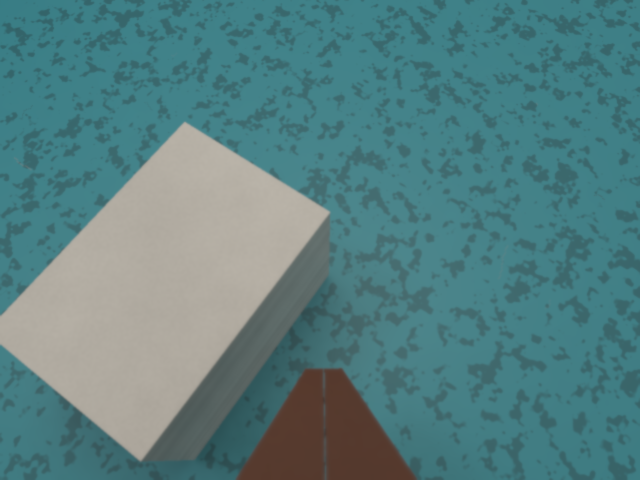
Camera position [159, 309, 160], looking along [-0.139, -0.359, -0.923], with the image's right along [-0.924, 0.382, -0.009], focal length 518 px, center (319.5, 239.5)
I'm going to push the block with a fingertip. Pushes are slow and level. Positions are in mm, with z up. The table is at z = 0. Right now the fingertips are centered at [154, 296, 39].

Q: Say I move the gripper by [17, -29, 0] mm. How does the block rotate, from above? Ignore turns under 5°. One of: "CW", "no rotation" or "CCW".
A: no rotation
